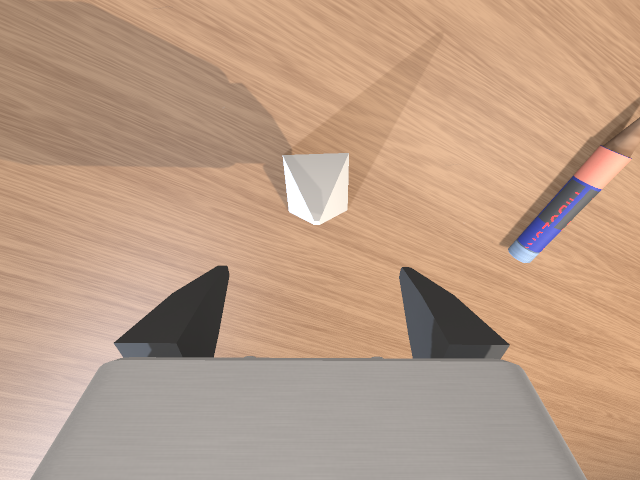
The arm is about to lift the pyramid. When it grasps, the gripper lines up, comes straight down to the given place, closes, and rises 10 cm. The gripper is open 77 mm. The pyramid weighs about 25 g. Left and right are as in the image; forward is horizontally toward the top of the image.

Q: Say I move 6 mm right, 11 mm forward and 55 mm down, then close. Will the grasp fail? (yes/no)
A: no

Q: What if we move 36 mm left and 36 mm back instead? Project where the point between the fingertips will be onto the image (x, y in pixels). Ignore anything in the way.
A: (245, 322)

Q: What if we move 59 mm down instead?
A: (315, 204)

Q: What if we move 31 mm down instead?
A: (315, 230)

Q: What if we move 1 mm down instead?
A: (314, 269)

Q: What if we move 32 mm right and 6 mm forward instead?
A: (386, 260)

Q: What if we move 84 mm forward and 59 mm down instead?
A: (313, 36)

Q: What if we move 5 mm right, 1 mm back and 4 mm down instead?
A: (325, 265)

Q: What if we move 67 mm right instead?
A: (463, 270)
